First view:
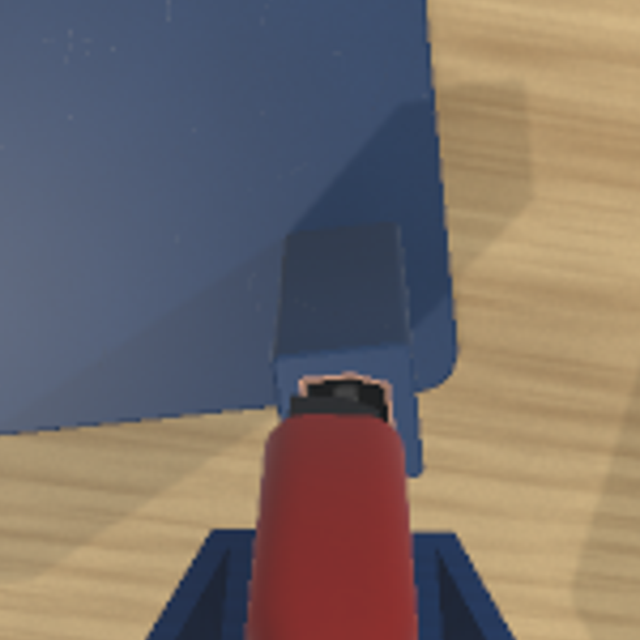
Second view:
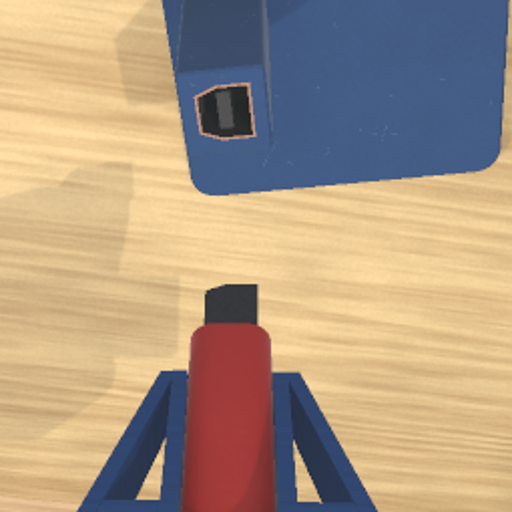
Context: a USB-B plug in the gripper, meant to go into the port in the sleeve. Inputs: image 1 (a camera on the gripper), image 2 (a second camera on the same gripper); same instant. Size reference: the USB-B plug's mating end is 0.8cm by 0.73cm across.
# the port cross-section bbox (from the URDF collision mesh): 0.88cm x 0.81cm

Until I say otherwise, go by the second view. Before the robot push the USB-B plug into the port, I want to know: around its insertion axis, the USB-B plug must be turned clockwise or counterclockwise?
Counterclockwise
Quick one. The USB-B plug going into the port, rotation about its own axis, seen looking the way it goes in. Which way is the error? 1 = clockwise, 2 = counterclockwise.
1
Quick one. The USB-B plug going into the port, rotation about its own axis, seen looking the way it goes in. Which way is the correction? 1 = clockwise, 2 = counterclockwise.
2
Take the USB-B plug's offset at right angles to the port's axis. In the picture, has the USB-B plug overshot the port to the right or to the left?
It has overshot to the right.
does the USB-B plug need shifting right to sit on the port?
no
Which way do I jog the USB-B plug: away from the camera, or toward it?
toward
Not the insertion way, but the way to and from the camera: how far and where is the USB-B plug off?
12 mm too far from the camera
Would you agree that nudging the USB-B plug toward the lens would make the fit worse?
No
